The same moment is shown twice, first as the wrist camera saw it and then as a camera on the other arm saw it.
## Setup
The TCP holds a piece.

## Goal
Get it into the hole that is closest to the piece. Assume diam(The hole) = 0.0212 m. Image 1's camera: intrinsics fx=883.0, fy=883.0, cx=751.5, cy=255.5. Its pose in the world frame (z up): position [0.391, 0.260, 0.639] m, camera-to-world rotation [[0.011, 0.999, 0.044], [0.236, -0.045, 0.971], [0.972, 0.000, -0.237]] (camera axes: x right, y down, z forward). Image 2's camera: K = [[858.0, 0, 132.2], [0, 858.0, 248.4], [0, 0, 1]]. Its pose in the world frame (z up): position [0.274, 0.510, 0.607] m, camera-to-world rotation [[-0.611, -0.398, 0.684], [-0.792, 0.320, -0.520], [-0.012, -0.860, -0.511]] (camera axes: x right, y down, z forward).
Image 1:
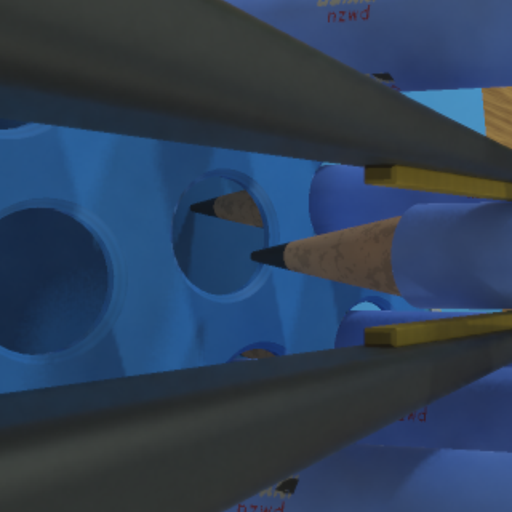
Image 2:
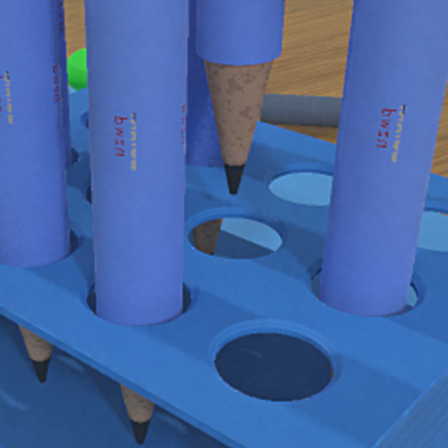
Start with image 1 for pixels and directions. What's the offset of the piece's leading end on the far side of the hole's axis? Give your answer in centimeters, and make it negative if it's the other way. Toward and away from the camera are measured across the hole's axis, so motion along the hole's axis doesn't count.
-0.2
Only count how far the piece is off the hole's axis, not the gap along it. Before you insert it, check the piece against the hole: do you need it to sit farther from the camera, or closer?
Farther
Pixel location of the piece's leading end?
(254, 256)
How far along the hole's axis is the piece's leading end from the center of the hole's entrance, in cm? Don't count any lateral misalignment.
0.7 cm
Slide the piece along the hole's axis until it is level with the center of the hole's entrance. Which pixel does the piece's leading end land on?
(218, 256)
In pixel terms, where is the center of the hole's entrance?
(229, 235)
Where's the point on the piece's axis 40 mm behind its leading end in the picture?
(462, 256)
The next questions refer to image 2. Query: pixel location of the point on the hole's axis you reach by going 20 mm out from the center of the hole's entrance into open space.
(239, 149)
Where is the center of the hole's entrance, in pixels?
(234, 231)
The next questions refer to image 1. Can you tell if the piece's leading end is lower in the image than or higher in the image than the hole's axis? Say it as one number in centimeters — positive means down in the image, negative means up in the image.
+0.4
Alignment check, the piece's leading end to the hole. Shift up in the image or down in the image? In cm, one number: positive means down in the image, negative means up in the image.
-0.4
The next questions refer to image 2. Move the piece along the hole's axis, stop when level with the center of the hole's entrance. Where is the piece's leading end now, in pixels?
(231, 222)
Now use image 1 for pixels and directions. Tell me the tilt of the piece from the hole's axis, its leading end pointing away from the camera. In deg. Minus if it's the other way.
-1
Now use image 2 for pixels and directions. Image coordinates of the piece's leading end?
(233, 193)
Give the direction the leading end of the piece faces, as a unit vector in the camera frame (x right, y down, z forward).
[0.03, 0.85, 0.52]
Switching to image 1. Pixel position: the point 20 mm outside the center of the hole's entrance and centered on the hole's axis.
(325, 235)
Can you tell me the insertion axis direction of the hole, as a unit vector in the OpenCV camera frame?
[-0.97, 0.00, 0.24]
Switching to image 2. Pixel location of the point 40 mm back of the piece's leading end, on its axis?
(240, 15)
